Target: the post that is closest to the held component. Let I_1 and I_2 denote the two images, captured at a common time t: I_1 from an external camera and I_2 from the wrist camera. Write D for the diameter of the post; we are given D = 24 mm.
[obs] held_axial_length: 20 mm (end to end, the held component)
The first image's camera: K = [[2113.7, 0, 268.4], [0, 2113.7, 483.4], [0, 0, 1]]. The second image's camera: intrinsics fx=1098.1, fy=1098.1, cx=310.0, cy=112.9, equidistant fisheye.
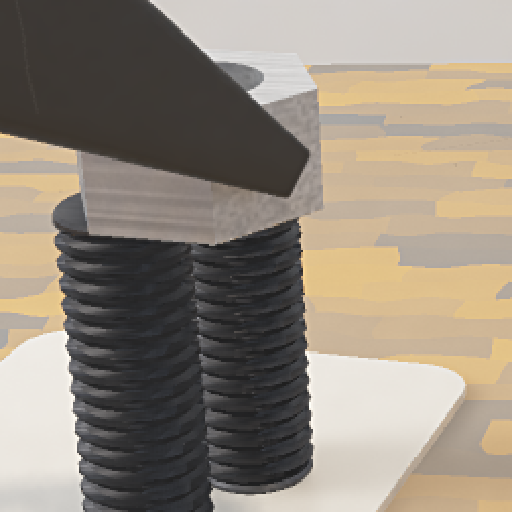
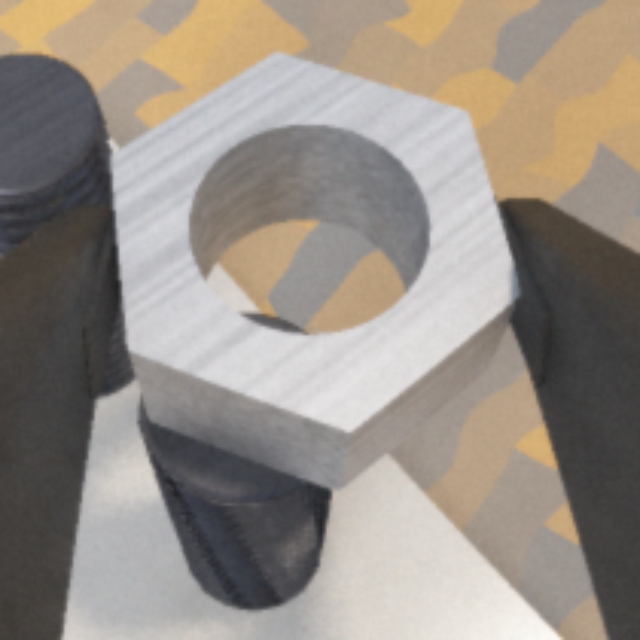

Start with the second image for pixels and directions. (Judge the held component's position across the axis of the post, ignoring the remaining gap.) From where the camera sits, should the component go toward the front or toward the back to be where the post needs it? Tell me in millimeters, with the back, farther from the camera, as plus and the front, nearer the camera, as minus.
-11 mm
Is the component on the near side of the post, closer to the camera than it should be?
No
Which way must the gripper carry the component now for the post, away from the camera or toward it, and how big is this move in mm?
Toward the camera, 11 mm.
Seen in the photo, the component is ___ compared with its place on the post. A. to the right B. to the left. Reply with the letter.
A
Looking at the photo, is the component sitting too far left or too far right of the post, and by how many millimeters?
Too far right, 7 mm
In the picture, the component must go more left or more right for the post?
More left
